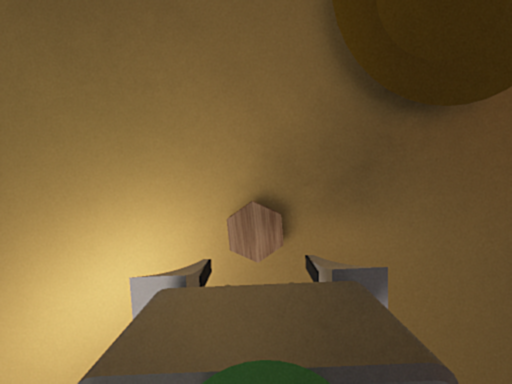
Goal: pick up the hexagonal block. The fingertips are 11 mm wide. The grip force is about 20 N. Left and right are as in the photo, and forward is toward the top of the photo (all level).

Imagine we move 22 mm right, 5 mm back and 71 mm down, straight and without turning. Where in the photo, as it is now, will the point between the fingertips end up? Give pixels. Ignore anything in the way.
(275, 241)

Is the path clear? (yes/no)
no
